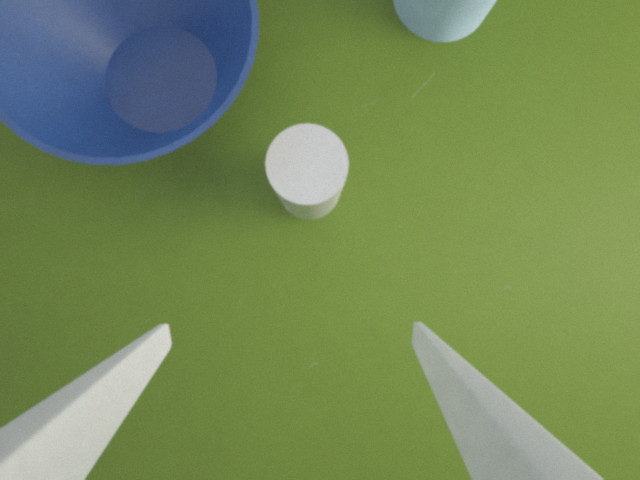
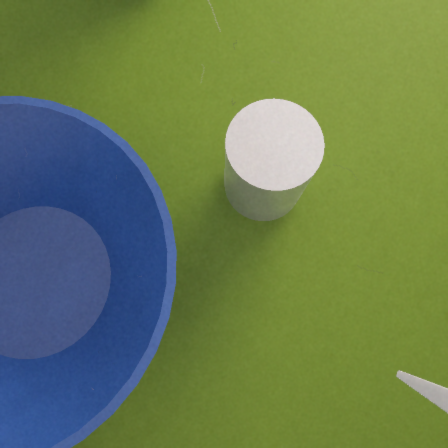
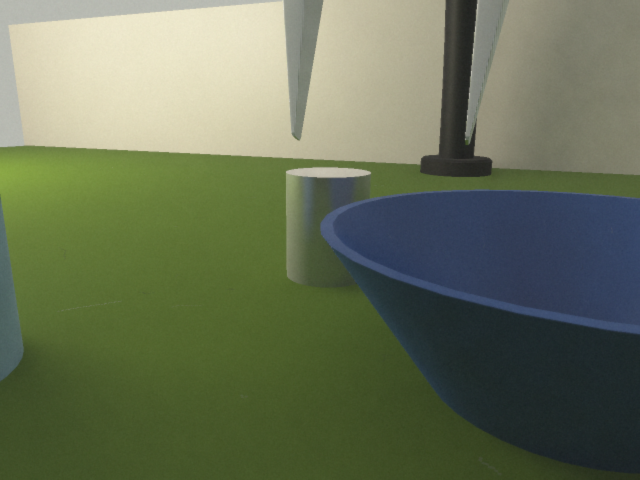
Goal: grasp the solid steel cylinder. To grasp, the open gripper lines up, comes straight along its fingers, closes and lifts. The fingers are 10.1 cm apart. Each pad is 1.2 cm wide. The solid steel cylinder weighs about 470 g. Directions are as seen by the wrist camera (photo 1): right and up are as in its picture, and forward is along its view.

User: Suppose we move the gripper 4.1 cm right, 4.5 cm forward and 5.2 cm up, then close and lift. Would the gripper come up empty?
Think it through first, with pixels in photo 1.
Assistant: Open fingertips: (283, 217) and (458, 216)
Their height above the table: 2.0 cm
Way in: clear.
The fingers overlap it by 1.1 cm from their tips.
They only catch its edge, so the first finger pushes it aside.
Answer: Yes.
